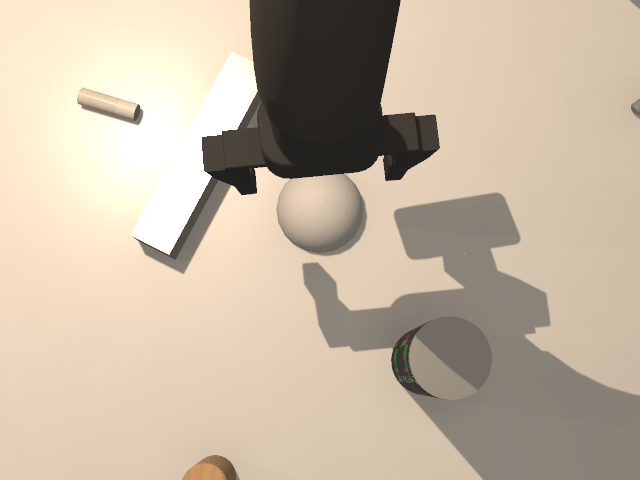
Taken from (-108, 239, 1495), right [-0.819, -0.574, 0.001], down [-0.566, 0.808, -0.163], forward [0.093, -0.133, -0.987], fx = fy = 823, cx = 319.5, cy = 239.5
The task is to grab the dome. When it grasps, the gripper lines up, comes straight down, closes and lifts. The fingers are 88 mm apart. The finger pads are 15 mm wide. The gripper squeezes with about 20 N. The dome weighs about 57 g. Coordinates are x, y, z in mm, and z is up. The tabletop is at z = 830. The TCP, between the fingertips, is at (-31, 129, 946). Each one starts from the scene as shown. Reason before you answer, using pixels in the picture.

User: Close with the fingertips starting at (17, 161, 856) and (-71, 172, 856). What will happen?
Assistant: Open fingertips: (247, 202) and (329, 276)
Their height above the table: 26 mm
Way in: clear.
Between the pads: nothing. They close 7 mm to the side of it.
Answer: The fingers miss it, and close on air.

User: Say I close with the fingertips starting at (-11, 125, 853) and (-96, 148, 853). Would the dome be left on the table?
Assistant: Open fingertips: (302, 186) and (373, 270)
Their height above the table: 23 mm
Way in: a finger hits the dome at (305, 182).
Answer: Yes.
